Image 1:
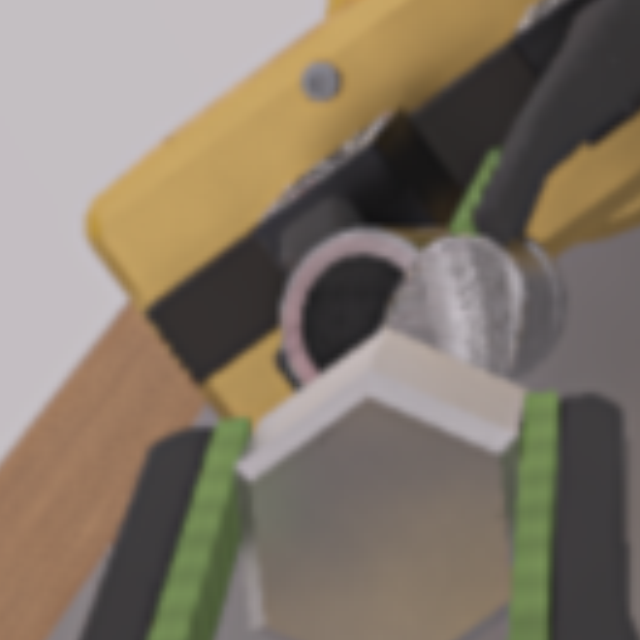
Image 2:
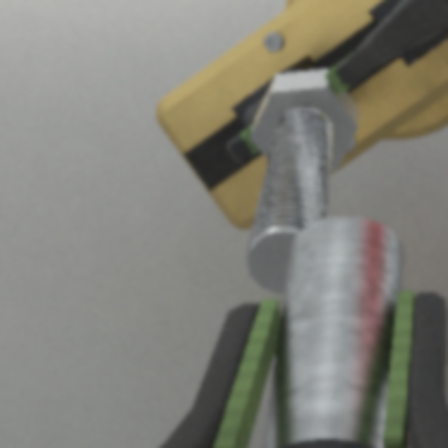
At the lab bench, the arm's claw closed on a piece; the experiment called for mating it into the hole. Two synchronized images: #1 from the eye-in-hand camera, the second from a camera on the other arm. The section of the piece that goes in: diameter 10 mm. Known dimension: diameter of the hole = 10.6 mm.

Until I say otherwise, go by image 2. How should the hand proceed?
Tilt the piece's tail end 19.9° nearer to the camera, pivoting on its tip. Shift the piece 8 mm to the right and 5 mm nearer to the camera. Then slide it straight in.
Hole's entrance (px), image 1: [360, 321]
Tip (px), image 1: [464, 296]
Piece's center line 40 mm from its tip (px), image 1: [400, 483]
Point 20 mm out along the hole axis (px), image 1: [249, 335]
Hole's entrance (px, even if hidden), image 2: [347, 251]
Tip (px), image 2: [283, 262]
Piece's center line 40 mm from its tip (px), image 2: [304, 131]
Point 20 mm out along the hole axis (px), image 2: [357, 137]
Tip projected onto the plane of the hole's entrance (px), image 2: [282, 273]
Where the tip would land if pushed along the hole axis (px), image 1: [471, 295]

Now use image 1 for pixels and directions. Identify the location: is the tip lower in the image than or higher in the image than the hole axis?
Higher

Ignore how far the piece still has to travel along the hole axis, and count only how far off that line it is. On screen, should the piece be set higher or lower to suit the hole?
lower
